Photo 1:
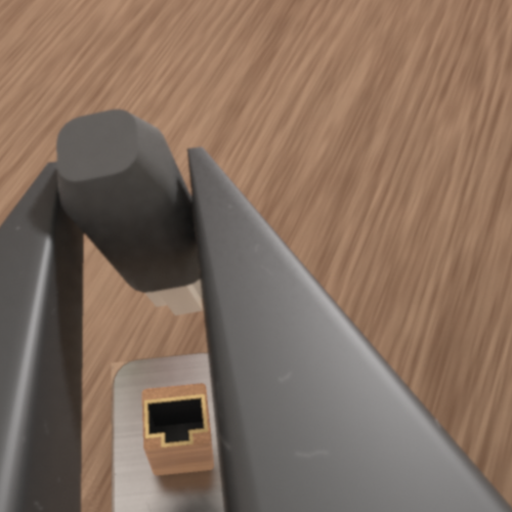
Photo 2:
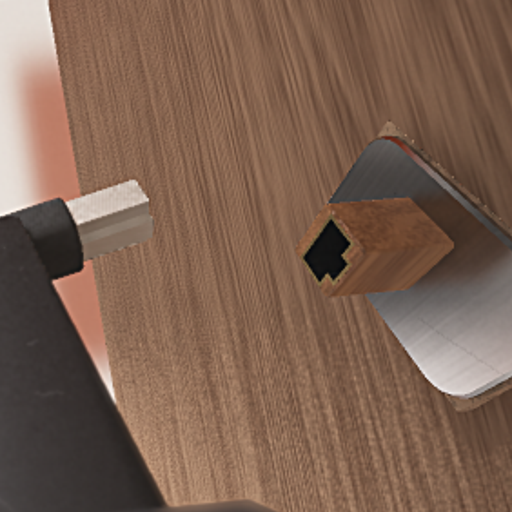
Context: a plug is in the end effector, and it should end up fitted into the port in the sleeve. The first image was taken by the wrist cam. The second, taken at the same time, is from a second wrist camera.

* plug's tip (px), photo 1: (186, 284)
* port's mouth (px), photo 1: (175, 415)
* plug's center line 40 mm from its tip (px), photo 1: (117, 177)
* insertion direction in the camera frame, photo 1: [0.05, 0.62, 0.78]
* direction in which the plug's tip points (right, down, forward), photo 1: [0.20, 0.45, 0.87]
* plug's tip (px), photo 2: (142, 210)
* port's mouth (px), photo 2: (325, 251)
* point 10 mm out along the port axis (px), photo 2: (278, 255)
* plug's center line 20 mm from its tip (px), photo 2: (48, 241)
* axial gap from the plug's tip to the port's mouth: 36.2 mm
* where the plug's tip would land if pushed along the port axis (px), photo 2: (312, 196)
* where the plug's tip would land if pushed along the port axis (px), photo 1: (197, 367)
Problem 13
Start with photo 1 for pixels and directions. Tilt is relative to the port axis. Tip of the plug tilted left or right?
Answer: Right
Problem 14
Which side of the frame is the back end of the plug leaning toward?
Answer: Left
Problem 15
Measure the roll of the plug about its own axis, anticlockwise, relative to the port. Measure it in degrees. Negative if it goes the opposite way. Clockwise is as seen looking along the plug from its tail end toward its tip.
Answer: 0
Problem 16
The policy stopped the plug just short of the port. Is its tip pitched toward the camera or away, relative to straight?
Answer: Its tip is pitched away from the camera.
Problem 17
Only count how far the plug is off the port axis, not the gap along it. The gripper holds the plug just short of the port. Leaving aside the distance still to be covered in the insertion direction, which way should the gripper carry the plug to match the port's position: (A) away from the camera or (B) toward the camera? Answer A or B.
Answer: B
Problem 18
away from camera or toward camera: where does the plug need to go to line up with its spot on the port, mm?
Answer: toward camera, 9.9 mm
